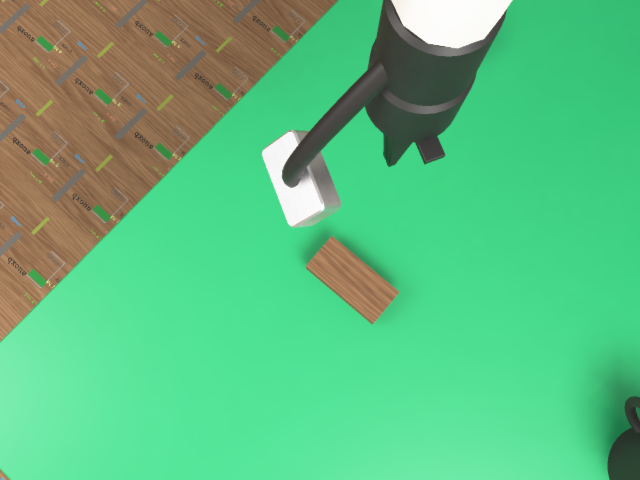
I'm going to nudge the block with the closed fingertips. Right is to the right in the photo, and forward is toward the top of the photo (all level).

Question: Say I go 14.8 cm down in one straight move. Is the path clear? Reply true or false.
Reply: true
